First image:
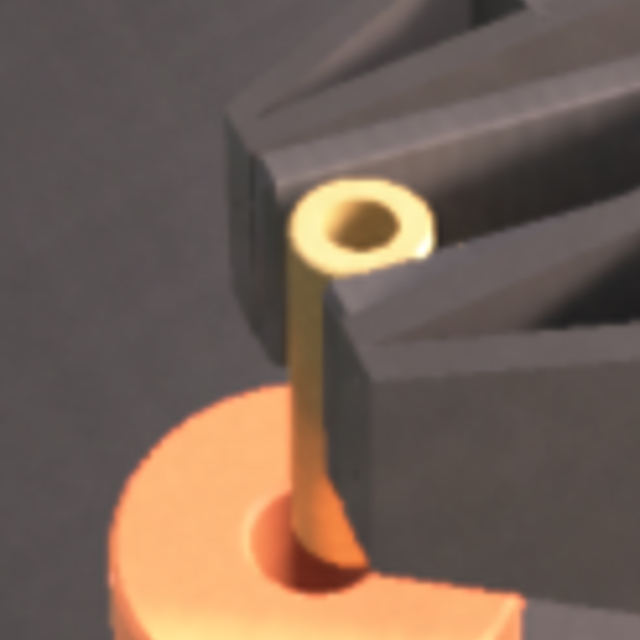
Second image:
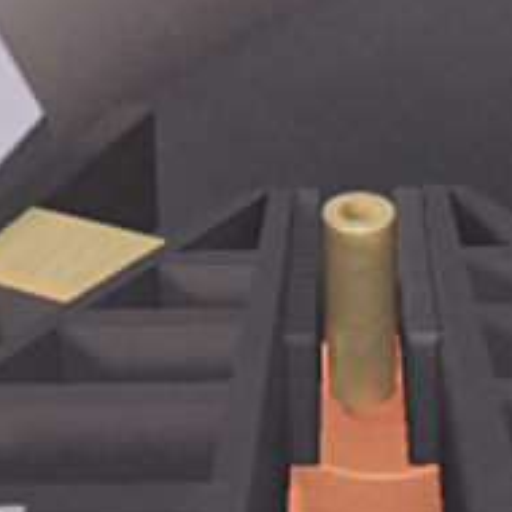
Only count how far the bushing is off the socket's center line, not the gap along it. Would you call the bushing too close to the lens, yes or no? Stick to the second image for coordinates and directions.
Yes
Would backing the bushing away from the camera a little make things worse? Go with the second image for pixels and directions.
No
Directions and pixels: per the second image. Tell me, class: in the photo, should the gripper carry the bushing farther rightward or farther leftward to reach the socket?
It should carry it farther rightward.
